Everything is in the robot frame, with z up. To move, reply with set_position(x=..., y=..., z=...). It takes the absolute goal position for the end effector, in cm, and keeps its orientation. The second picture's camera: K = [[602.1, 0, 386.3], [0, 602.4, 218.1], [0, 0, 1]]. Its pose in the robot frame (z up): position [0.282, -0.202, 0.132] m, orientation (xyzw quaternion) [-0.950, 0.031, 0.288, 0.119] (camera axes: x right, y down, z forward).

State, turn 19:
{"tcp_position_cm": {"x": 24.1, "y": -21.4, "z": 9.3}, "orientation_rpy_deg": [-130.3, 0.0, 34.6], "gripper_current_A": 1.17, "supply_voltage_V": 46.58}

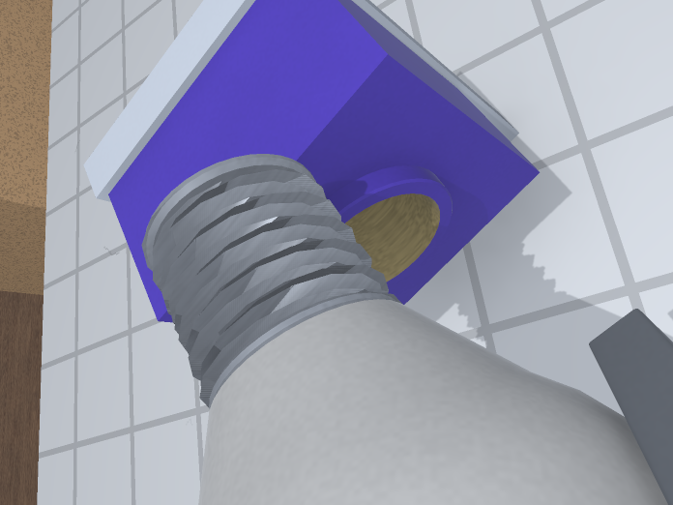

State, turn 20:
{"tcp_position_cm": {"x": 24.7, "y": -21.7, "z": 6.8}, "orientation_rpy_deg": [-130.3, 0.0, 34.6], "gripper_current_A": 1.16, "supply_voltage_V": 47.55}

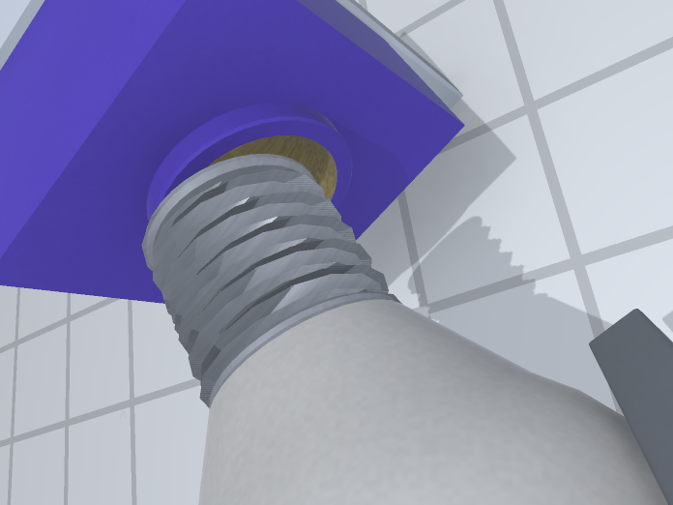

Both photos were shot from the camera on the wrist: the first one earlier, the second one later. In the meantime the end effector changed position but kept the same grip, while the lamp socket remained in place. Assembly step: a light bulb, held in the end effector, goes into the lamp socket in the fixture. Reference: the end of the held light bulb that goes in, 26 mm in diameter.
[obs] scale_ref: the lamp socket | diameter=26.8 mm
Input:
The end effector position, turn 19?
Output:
{"x": 24.1, "y": -21.4, "z": 9.3}

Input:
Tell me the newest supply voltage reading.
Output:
47.55 V

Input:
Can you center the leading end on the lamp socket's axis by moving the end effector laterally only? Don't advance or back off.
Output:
set_position(x=24.7, y=-21.7, z=5.9)
